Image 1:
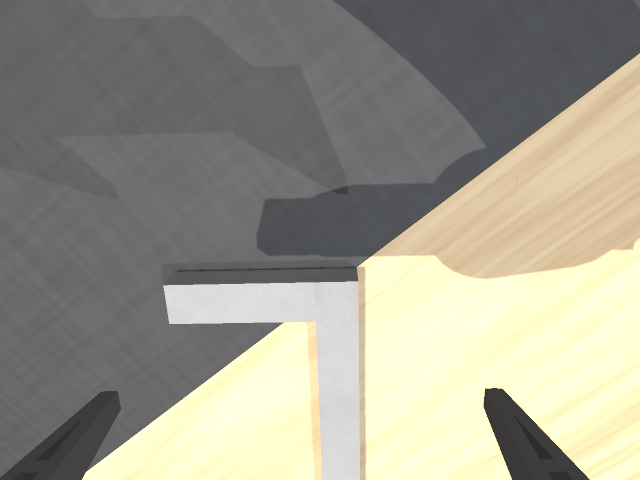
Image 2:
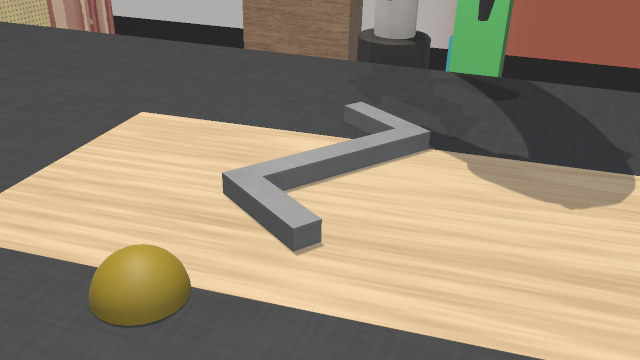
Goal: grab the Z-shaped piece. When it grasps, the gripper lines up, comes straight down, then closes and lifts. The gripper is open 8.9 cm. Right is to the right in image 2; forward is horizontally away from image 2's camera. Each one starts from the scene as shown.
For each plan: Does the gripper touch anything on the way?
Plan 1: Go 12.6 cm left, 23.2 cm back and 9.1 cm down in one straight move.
Yes
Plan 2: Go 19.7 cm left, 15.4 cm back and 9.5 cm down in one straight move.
Yes
